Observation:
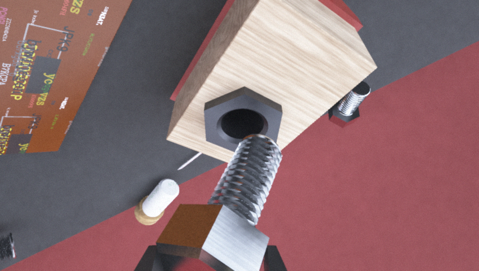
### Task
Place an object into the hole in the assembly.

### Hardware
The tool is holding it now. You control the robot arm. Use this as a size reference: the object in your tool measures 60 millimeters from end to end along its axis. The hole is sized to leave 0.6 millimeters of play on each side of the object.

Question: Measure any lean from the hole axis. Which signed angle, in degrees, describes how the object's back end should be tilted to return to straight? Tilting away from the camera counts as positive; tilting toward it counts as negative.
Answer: +6°

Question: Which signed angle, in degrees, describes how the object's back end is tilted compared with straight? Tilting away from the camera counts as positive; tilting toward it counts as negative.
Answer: -6°

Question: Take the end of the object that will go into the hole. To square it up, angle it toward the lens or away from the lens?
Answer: Toward the lens

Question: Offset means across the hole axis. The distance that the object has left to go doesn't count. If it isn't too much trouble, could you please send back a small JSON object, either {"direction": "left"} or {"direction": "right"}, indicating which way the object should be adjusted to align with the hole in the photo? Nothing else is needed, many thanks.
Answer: {"direction": "left"}

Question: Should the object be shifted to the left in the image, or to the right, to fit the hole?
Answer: It should be shifted to the left.

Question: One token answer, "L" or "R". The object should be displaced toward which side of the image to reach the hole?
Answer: L

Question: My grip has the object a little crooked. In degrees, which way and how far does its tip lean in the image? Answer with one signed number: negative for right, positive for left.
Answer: -21°

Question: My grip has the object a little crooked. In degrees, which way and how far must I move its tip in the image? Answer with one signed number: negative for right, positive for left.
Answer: 21°
